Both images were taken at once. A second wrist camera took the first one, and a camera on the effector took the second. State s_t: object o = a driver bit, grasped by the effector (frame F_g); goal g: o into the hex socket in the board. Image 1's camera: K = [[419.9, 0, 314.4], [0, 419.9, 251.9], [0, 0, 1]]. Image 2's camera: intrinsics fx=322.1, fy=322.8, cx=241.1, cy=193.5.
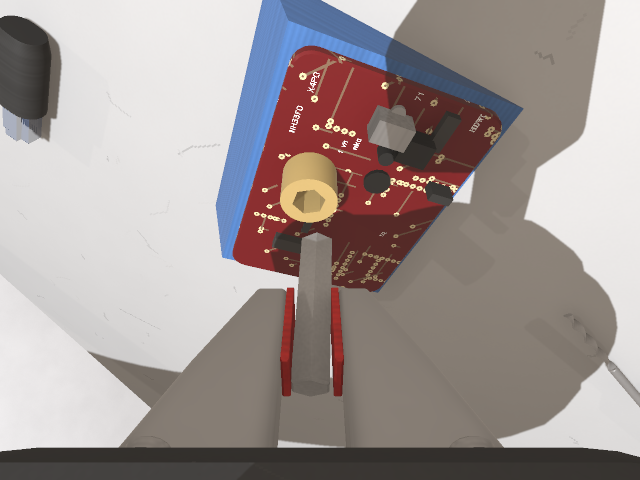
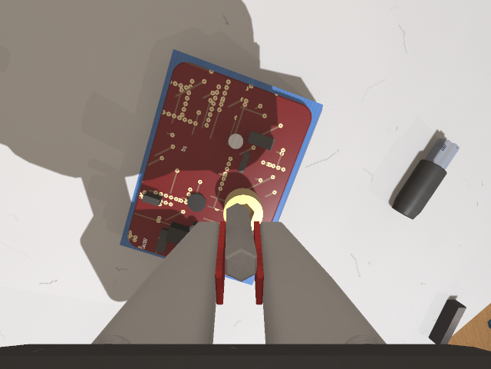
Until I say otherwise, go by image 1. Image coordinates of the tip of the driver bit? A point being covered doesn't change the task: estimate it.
[316, 242]
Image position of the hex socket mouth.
[308, 201]
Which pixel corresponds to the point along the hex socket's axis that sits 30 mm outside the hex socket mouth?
[305, 291]
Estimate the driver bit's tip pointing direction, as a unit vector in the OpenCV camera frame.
[0.04, -0.75, 0.67]
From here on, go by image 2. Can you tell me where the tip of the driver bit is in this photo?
[237, 214]
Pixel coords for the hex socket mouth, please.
[243, 214]
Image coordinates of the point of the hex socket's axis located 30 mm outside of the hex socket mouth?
[245, 244]
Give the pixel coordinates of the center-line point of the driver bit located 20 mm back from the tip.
[238, 235]
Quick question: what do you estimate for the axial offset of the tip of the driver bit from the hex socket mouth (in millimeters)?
11.6
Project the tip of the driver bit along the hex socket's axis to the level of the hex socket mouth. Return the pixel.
[237, 205]
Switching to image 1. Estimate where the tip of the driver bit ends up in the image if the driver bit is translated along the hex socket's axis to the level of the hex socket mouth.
[317, 212]
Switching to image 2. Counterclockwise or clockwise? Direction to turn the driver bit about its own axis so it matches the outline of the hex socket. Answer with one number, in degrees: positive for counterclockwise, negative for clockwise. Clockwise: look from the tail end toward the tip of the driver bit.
-19.2
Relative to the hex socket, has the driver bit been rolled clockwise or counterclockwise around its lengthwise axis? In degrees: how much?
19.2 degrees counterclockwise
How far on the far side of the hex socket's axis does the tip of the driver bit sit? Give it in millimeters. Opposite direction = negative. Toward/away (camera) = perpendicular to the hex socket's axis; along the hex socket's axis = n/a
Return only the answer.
-3.8
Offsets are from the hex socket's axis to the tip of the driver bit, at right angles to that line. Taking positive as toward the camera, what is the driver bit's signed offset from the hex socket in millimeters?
+3.8 mm
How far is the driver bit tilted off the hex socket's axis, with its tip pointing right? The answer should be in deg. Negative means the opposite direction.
-1.2
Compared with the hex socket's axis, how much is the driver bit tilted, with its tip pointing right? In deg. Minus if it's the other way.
-1.2
